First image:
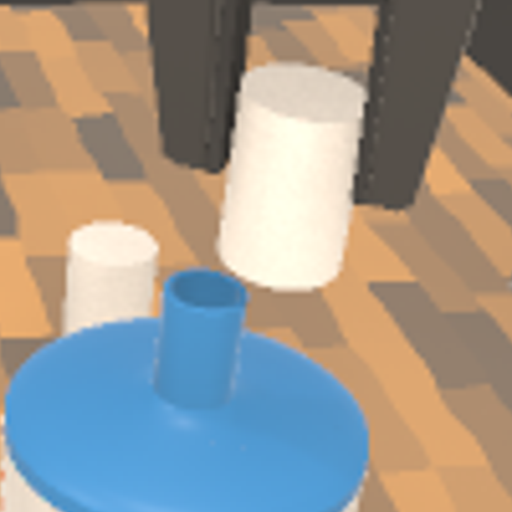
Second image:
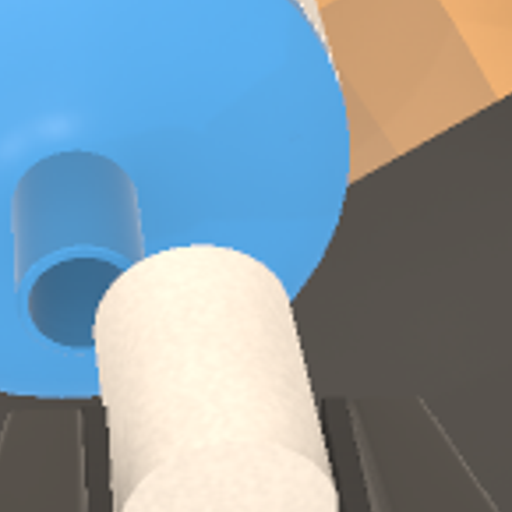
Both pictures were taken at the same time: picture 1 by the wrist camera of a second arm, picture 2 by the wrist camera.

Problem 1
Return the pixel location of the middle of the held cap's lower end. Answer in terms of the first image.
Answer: (278, 256)

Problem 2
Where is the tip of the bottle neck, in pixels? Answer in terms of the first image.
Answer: (205, 289)

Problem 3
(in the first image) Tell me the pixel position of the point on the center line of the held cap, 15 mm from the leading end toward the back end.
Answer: (296, 157)

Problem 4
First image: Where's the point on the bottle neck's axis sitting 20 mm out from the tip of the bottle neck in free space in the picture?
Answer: (222, 155)

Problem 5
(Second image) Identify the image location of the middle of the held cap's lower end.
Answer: (192, 324)

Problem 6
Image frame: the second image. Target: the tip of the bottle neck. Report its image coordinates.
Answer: (83, 303)

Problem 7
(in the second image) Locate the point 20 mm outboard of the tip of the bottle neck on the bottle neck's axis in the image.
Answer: (95, 450)

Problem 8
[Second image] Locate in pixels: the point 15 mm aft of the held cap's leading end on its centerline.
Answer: (214, 443)

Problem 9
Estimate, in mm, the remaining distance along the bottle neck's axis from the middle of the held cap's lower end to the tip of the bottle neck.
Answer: 7 mm

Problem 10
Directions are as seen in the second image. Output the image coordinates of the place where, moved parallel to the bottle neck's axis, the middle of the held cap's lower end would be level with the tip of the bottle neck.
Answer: (185, 280)

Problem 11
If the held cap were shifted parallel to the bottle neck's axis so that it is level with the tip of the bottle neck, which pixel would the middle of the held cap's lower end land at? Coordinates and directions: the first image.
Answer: (272, 298)

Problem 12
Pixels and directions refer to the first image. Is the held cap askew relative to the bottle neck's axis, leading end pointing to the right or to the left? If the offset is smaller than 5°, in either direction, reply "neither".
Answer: neither

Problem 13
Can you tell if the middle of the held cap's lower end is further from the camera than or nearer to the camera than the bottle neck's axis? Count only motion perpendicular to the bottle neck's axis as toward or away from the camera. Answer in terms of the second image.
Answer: Nearer

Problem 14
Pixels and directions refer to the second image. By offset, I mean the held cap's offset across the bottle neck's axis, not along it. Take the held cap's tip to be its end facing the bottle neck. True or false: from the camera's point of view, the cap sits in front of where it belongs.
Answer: True
